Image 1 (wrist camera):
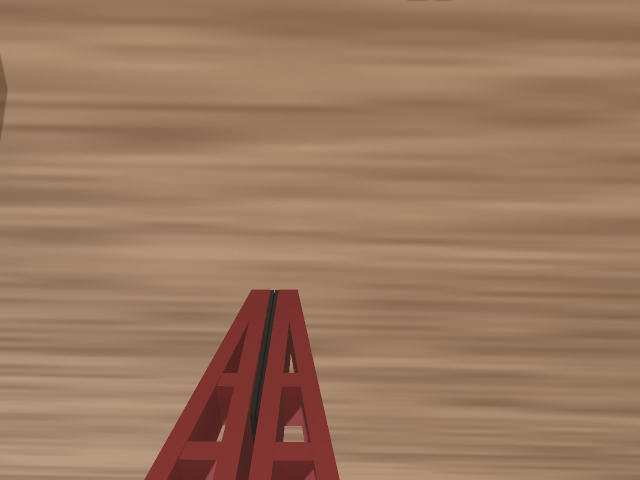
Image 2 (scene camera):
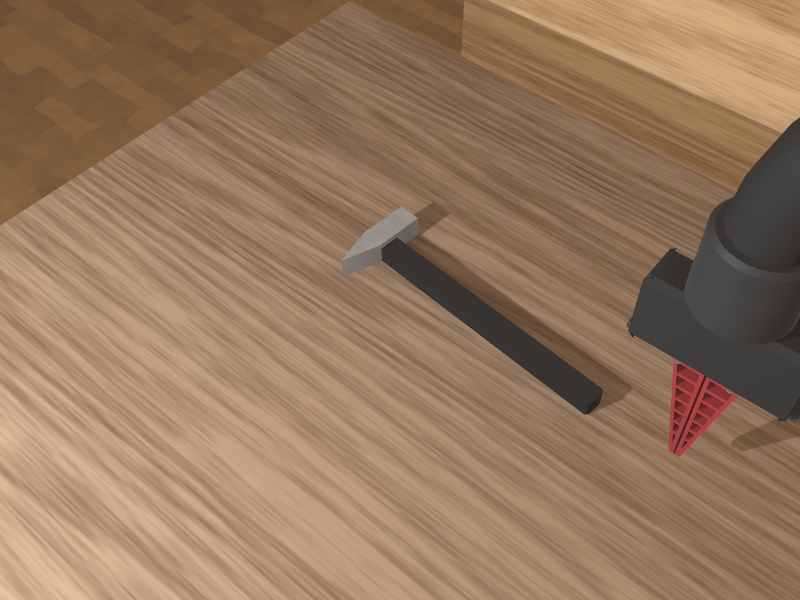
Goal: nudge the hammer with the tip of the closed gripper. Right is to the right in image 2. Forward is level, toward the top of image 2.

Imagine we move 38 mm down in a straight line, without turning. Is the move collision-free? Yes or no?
No
